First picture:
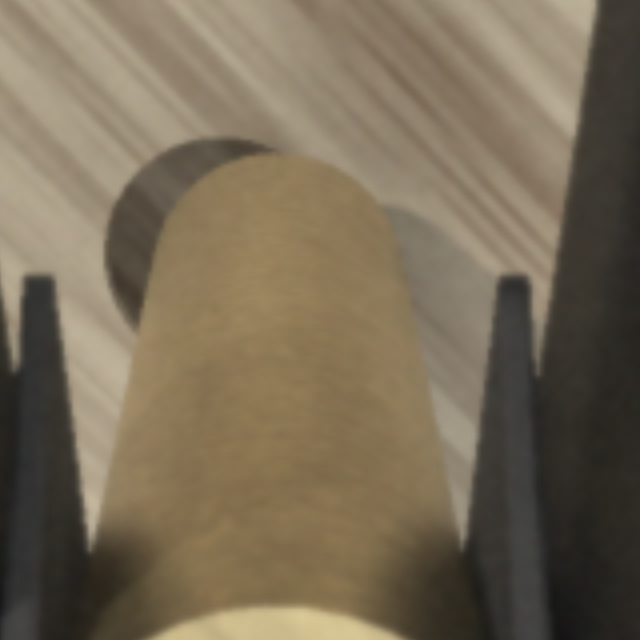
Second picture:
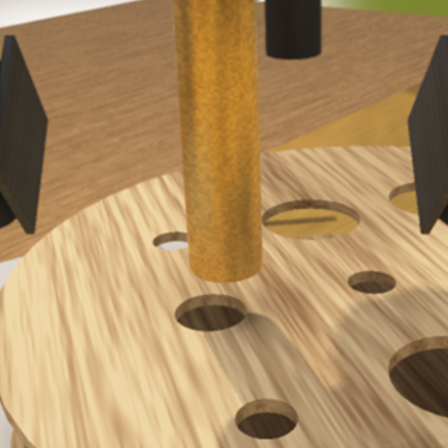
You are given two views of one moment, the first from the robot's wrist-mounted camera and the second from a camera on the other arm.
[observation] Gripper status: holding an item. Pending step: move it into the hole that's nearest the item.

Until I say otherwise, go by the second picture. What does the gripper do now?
Tilt the item's tail end 2.9 degrees away from the viewer, pivoting on its tip. Move the item 5.2 mm to the left and 1.9 mm away from the viewer. Then slide it straight in.
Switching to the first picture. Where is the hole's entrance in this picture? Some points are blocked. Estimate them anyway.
(222, 257)
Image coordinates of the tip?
(277, 279)
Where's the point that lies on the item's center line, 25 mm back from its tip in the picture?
(277, 353)
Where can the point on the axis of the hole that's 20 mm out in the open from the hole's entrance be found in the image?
(210, 298)
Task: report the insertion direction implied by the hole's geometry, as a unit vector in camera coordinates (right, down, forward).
[0.03, -0.33, 0.94]
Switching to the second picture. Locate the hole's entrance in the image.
(210, 311)
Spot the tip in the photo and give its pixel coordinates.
(226, 263)
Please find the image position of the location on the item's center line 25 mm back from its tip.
(222, 183)
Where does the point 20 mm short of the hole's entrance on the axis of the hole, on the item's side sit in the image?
(207, 250)
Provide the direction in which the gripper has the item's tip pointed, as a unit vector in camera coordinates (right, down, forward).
[0.04, 0.92, 0.39]
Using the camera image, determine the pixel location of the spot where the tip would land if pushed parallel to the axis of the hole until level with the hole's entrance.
(228, 314)
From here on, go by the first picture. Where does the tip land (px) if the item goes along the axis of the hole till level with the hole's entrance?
(283, 246)
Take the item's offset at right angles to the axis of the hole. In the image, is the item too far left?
No
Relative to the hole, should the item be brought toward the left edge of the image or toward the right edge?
It should be brought toward the left edge.
